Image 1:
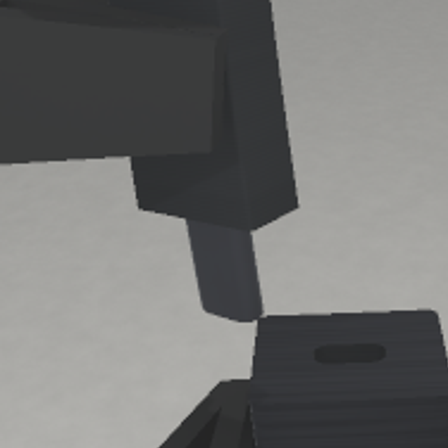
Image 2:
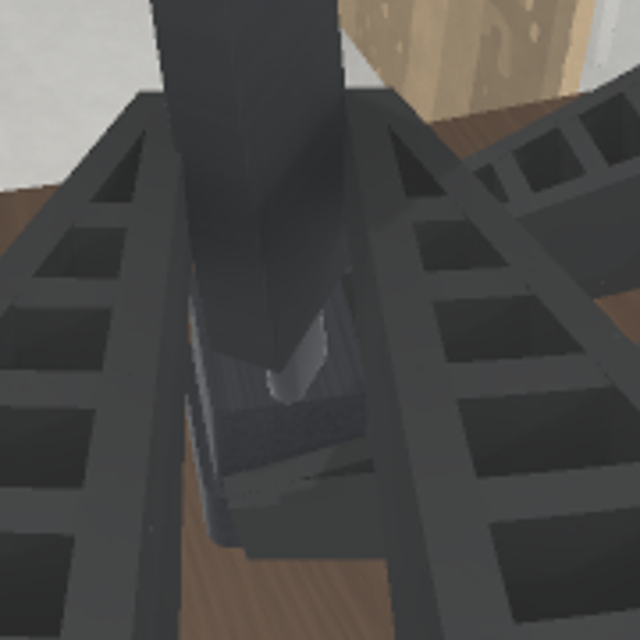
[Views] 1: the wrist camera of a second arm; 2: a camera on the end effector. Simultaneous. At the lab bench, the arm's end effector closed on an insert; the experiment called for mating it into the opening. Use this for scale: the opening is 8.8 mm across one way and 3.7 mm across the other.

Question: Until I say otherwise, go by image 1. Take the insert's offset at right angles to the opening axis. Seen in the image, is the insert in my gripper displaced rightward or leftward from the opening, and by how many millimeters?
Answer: Leftward, 13.0 mm
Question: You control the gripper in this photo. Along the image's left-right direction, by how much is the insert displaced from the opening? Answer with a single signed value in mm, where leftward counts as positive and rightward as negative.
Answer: +13.0 mm
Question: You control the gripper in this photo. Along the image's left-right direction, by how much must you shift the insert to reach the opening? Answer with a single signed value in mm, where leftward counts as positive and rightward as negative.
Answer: -13.0 mm
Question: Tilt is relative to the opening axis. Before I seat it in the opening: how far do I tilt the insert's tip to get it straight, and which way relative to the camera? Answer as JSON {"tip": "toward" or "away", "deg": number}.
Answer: {"tip": "away", "deg": 6}
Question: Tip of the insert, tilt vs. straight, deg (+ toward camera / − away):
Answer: 6°
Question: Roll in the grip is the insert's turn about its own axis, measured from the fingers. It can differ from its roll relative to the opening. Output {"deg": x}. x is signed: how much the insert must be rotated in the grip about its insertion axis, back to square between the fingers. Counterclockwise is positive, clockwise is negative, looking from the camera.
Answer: {"deg": 29}
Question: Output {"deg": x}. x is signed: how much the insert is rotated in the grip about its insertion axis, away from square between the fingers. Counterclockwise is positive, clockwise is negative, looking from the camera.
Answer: {"deg": -29}
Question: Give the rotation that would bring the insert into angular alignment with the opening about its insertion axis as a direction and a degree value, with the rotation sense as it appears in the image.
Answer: anticlockwise 37 deg
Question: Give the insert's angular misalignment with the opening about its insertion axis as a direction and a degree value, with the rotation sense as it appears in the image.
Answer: clockwise 37 deg
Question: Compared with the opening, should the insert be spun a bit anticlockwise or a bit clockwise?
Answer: anticlockwise
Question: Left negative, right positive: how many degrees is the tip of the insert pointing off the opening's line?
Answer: 3°
